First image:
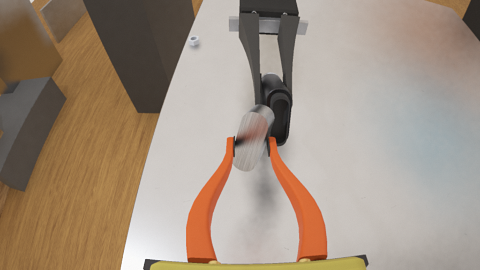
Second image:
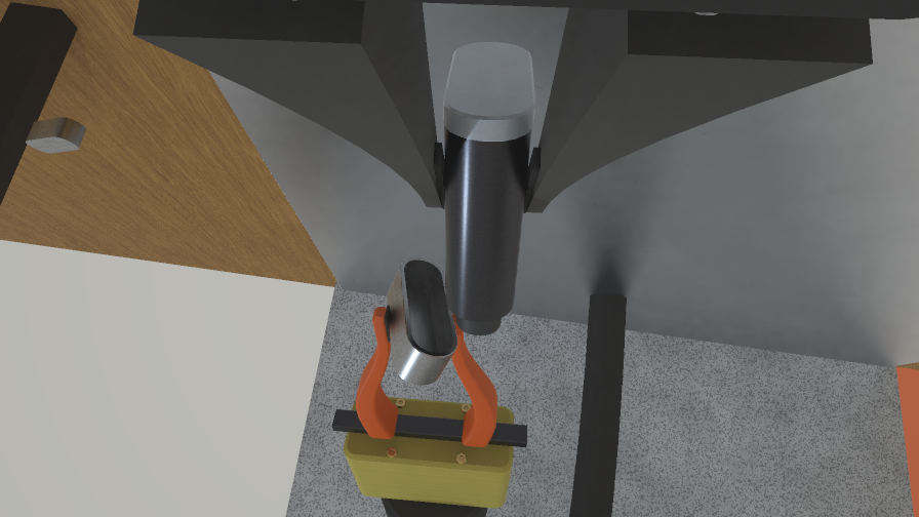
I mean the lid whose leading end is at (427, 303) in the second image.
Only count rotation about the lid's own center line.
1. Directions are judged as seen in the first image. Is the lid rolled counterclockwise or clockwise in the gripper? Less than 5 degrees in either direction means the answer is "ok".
clockwise
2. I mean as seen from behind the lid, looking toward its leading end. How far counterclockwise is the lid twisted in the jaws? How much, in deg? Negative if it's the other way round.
-15.1
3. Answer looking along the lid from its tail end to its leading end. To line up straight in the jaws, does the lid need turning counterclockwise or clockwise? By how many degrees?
counterclockwise, 15.1 degrees
